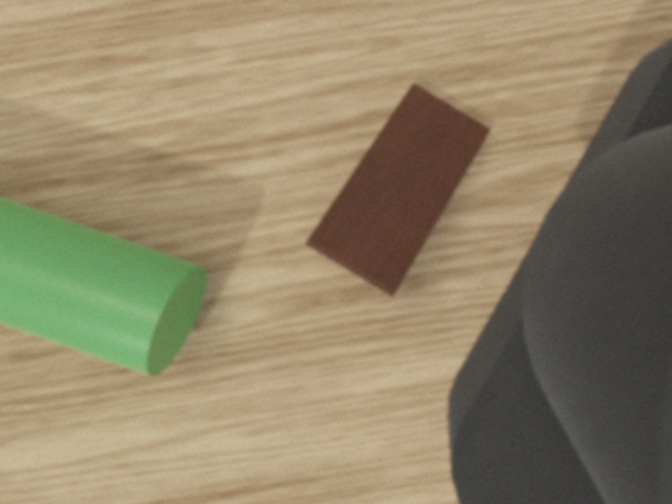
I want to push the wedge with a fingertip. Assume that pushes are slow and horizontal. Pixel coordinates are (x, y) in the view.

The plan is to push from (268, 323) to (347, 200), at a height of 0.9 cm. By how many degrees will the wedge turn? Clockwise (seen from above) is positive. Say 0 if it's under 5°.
15
